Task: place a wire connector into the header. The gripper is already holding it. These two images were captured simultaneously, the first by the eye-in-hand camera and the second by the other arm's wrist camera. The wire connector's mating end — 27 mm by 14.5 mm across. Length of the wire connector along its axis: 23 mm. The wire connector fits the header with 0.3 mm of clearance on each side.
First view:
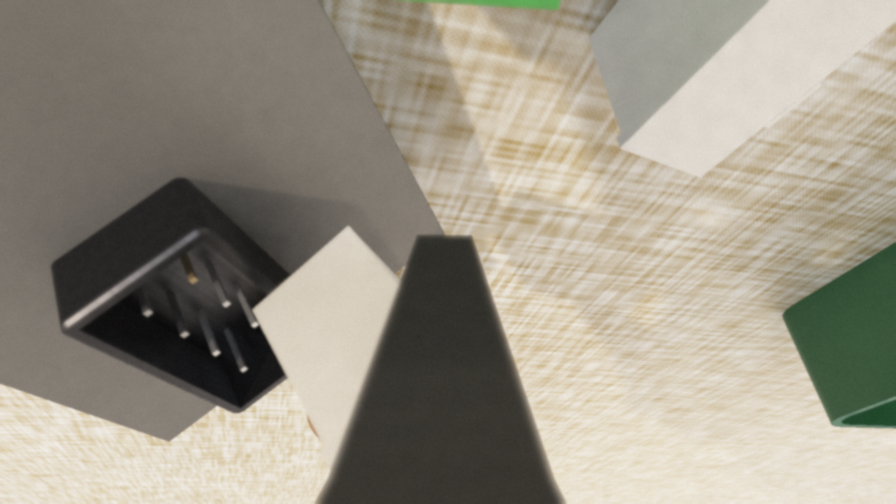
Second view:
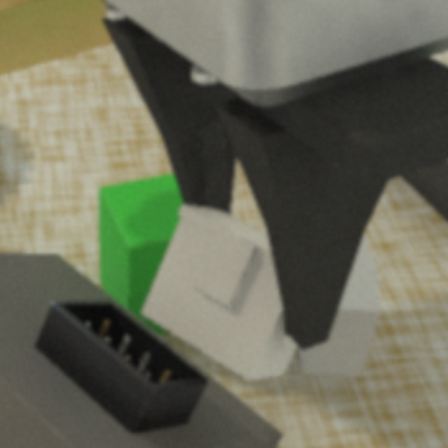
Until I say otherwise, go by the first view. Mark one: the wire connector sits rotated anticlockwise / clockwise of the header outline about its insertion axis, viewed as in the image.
anticlockwise

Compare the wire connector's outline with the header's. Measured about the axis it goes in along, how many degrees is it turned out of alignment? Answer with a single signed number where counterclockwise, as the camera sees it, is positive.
+4.2 degrees

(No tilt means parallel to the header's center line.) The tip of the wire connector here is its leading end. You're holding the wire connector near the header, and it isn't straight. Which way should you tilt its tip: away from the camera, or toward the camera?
toward

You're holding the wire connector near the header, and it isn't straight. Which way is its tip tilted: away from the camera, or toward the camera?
away

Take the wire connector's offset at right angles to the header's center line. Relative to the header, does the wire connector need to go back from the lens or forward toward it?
Forward toward the lens, 4.6 mm.

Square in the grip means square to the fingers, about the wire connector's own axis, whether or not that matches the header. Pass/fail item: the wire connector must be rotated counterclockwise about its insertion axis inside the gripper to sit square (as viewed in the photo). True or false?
False

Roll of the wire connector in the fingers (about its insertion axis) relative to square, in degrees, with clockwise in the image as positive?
-24.9°

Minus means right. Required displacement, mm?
15.9 mm
